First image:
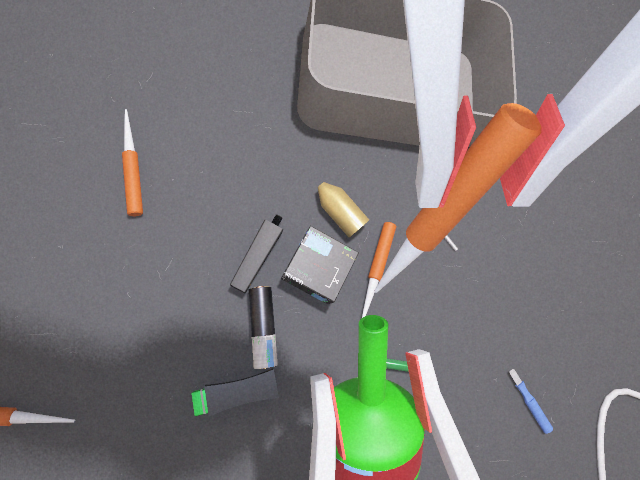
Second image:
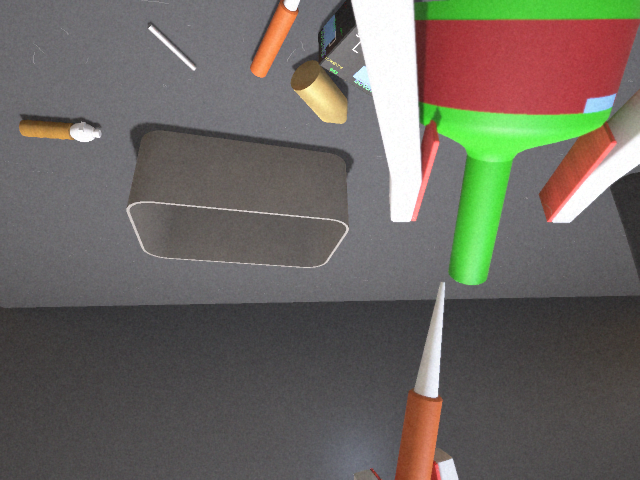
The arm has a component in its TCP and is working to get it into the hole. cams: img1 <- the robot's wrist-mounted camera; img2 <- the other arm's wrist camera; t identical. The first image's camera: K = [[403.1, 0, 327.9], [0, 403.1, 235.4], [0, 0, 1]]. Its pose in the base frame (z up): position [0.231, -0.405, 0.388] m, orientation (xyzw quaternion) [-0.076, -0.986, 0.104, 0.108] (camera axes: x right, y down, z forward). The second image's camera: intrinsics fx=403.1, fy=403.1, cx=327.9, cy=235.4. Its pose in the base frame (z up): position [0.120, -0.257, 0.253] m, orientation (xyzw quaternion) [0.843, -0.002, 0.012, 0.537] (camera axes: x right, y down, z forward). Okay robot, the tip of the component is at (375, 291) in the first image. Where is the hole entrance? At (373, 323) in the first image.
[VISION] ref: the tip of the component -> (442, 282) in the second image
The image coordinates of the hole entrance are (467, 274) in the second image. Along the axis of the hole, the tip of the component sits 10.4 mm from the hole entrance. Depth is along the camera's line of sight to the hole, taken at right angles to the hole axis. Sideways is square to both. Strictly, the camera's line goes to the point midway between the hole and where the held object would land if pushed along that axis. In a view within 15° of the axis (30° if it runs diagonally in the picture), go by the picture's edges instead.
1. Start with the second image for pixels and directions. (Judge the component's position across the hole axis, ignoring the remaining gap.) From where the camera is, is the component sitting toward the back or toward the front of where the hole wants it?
back

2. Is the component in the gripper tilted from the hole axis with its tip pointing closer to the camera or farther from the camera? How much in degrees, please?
34° farther

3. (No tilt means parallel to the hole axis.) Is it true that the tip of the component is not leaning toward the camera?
Yes

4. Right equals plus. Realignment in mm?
8 mm

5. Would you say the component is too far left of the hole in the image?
Yes

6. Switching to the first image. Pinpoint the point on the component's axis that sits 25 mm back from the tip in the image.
(398, 264)

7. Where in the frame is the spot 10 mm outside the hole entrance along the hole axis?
(374, 305)

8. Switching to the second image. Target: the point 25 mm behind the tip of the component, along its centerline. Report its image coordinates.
(433, 344)

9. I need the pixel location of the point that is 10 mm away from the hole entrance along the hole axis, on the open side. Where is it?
(463, 296)

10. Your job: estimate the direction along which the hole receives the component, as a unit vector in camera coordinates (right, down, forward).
[-0.01, -0.88, -0.47]

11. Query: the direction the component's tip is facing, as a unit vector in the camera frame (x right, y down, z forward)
[0.17, -0.98, 0.07]

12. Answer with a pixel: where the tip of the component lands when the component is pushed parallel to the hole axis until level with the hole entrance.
(446, 260)

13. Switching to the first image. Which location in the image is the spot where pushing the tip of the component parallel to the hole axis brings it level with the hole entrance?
(375, 309)

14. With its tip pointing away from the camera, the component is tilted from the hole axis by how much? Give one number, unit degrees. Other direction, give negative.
26

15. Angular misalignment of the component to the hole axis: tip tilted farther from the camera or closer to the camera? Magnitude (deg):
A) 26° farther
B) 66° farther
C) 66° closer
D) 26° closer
A
